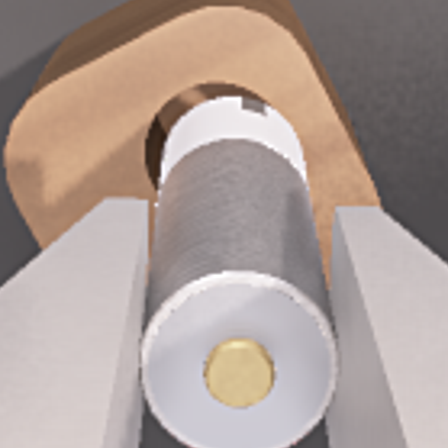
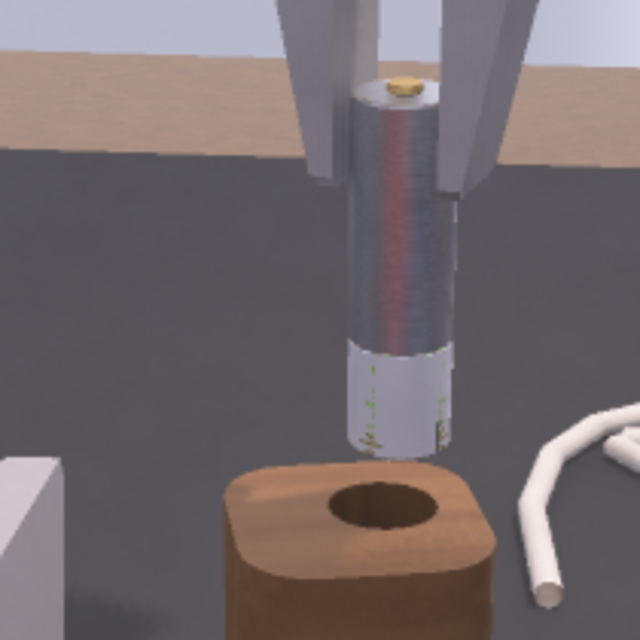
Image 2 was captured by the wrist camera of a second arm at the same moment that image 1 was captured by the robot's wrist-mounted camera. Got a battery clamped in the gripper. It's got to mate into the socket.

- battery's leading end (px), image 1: (232, 164)
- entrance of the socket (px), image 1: (216, 153)
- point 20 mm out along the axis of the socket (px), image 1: (216, 203)
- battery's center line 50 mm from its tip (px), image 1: (239, 369)
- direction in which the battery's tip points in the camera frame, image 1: [0.01, -0.25, 0.97]
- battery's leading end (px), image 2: (398, 438)
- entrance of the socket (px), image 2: (382, 505)
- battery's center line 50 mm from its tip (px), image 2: (405, 91)
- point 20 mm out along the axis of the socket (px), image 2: (386, 373)
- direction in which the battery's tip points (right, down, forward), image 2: [0.00, 0.92, 0.39]
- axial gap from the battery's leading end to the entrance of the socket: 9.9 mm
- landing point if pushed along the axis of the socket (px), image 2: (396, 503)
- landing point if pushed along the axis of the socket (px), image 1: (231, 141)
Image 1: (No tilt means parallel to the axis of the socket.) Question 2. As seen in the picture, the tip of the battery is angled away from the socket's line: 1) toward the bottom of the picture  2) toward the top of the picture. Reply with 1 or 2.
2
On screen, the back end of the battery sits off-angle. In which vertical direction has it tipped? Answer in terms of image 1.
Down
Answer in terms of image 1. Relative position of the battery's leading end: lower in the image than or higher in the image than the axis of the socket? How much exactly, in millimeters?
higher, 1.4 mm
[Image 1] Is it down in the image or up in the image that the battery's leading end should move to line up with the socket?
down
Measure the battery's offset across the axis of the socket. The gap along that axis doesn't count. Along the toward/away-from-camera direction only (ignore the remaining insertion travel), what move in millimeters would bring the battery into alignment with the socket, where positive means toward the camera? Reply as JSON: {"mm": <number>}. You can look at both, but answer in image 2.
{"mm": 0.8}
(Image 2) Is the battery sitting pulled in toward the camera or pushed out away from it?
Pushed out away from the camera, 0.8 mm.
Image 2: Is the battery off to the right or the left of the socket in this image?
The right
